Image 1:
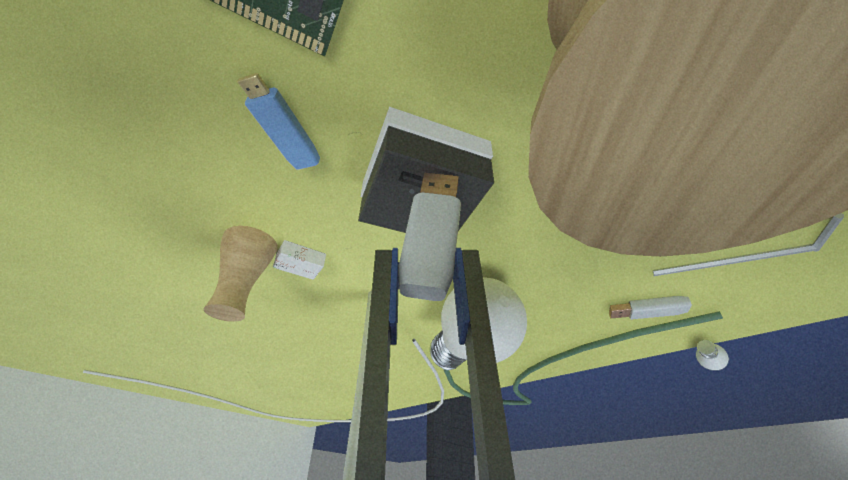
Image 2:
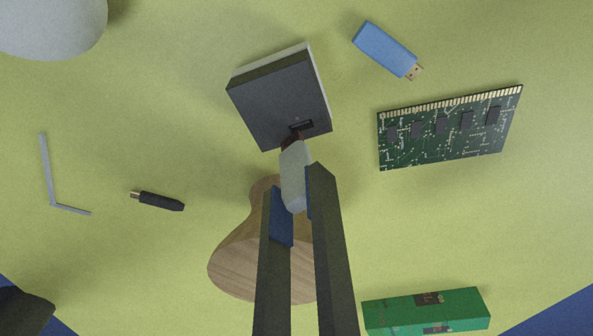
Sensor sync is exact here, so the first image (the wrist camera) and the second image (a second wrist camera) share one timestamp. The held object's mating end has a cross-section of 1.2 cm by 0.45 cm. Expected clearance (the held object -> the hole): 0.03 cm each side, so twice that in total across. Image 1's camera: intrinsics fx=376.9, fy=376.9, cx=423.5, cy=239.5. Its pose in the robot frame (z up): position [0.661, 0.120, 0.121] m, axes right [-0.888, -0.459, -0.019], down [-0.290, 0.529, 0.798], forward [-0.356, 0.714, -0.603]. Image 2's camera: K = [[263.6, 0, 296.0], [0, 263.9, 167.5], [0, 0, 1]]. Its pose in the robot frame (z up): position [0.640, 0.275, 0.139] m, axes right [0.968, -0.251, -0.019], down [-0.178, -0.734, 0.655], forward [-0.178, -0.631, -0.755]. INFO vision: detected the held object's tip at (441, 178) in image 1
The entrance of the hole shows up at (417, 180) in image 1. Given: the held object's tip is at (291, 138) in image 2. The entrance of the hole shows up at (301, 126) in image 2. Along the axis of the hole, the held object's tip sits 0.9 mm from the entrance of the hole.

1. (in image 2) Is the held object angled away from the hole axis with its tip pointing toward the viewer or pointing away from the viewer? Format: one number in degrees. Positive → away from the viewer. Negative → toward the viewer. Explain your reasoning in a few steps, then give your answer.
If it were straight, the held object would be seen about 35° from end-on
It's seen about 32° from end-on
Its tail end leans 35 - 32 = 3° toward the viewer, so its tip points away from the viewer
Final answer: +3
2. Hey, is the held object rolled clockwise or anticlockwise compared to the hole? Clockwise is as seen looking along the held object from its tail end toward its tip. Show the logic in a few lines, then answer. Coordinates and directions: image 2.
Across its tip, its midline runs from (282, 145) to (300, 131)
Matched to the hole, that would run from (280, 143) to (302, 134)
So it's rolled about 20° anticlockwise
Final answer: Anticlockwise
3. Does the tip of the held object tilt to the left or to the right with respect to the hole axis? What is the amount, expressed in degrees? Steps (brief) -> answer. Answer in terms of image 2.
Tip at (291, 138)
30 mm back along its center line: (297, 175)
If it were straight, that would be at (289, 178)
The difference has a component of 8.1 px to the right
At about 2.31 px/mm, that's 8.1 / 2.31 = 3.5 mm
Its tail end leans asin(3.5 / 30) = 7° that way, so its tip points to the left
Final answer: 7° left
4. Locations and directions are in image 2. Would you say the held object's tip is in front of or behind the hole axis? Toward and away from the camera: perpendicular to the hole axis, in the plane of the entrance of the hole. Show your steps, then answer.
Image 2: tip at (291, 138), hole at (301, 126)
Image 1: tip at (441, 178), hole at (417, 180)
Let g be the gap along the axis, d the offset away from image 2's camera, and s the offset to the right in image 2
s ≈ -4.8 mm
In image 2 it looks 6.4 mm out along the axis: 0.53 g + 0.85 d + 0.03 s = 6.4
In image 1 it looks -1.0 mm out along the axis: 0.7 g - 0.54 d - 0.47 s = -1.0
Solving: g = 0.9 mm, d = 7.2 mm
Final answer: Behind
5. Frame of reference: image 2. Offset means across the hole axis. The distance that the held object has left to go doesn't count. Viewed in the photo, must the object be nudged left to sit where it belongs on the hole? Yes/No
No
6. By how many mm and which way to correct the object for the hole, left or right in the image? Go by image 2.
4.8 mm right
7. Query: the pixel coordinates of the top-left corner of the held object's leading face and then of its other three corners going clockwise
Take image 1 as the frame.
(424, 172), (458, 175), (457, 185), (423, 181)
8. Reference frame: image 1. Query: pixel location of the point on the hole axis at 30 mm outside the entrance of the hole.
(414, 249)
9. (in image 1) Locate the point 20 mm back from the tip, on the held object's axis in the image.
(434, 221)
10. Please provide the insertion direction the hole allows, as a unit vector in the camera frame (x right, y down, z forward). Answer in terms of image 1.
[0.02, -0.80, 0.60]
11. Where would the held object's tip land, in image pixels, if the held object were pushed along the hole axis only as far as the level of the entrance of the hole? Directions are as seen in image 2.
(291, 137)
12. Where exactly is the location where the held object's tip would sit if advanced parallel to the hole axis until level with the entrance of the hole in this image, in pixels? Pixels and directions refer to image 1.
(441, 177)
